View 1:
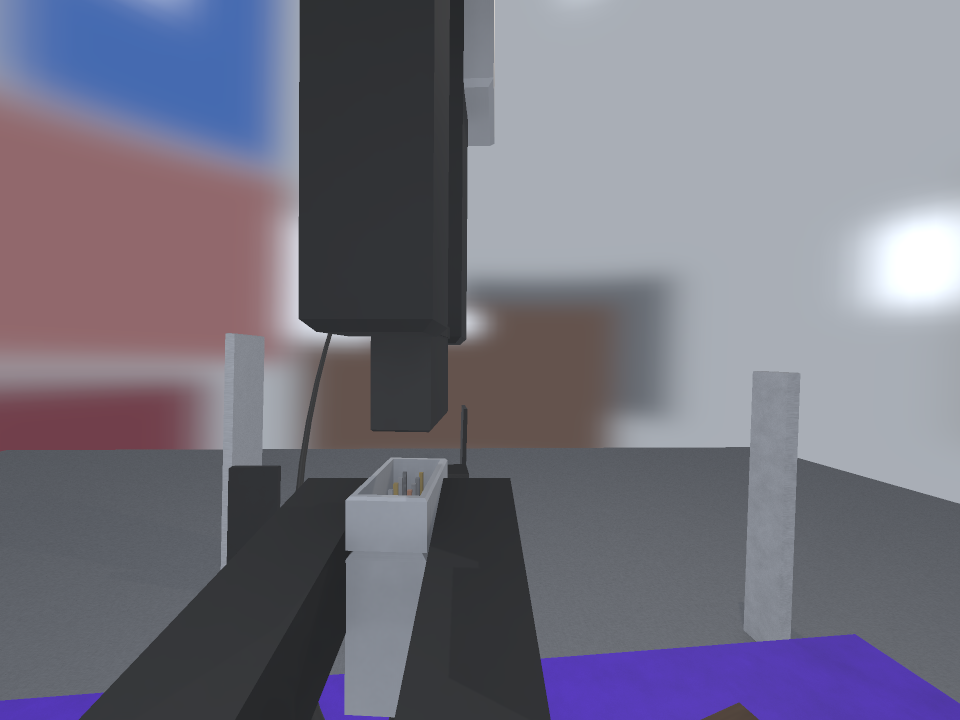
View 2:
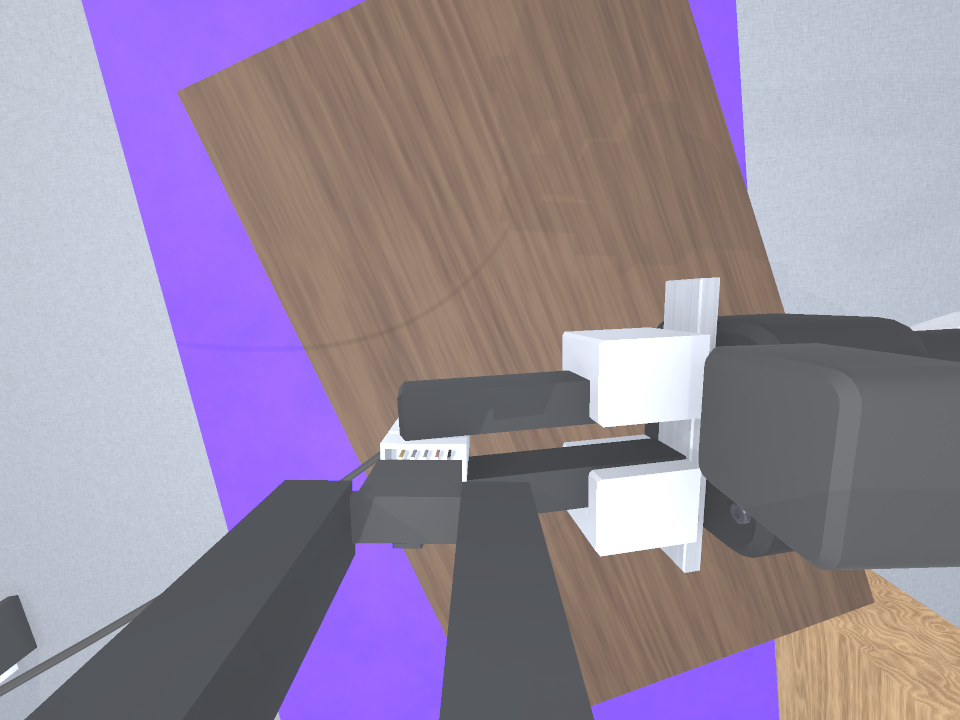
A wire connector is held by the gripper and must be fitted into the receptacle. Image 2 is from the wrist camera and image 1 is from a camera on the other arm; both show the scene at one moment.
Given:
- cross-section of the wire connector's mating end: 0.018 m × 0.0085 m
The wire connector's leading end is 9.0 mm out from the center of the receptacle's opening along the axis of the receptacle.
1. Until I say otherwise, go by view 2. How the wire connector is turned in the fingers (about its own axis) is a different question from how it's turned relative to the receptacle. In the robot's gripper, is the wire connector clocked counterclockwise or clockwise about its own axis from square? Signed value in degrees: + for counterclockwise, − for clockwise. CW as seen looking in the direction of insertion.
0
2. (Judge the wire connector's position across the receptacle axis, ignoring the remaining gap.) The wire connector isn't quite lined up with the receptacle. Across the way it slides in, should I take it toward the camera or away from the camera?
away
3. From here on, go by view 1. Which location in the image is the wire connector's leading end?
(414, 421)
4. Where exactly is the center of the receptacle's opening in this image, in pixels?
(404, 474)
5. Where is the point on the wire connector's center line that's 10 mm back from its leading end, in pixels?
(414, 360)
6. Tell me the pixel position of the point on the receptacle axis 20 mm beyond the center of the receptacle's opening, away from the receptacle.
(405, 353)
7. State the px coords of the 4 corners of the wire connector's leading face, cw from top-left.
(370, 431), (402, 412), (447, 413), (430, 432)
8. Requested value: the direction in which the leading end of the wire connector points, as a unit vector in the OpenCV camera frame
[-0.01, 1.00, 0.01]
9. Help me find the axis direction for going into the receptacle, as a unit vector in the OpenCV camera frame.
[-0.01, 1.00, 0.01]
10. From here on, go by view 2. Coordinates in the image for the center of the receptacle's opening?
(423, 466)
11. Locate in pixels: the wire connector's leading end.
(420, 477)
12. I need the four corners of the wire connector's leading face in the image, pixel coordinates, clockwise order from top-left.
(378, 458), (461, 459), (461, 496), (380, 495)
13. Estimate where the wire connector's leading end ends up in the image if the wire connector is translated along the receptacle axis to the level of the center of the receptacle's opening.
(426, 460)
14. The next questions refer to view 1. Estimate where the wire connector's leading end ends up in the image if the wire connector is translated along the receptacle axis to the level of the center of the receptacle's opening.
(414, 476)
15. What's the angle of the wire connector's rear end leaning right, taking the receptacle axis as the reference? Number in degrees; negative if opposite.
0
